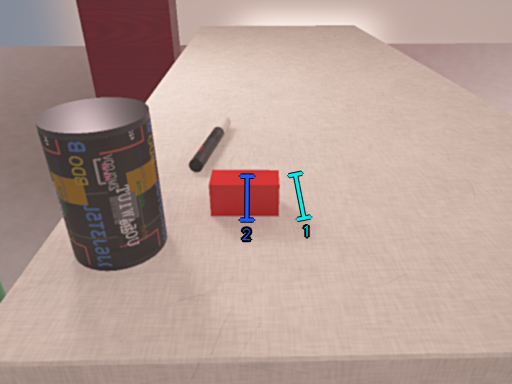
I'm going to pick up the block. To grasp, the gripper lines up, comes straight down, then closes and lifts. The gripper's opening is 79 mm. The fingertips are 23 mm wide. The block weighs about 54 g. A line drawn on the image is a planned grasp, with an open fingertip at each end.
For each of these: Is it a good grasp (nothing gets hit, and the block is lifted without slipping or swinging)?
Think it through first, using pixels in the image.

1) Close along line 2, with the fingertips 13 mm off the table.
Open fingertips: [247, 176] and [246, 220]
Way in: clear.
The fingers overlap it by 20 mm from their tips.
Width at the pads: 29 mm
Once gripped, the pads press on it head-on.
Weight: about 54 g
Center of mass: [245, 192], 2 mm horizontally from the middle of where it's gripped
The pads can hold that.
Answer: Yes.
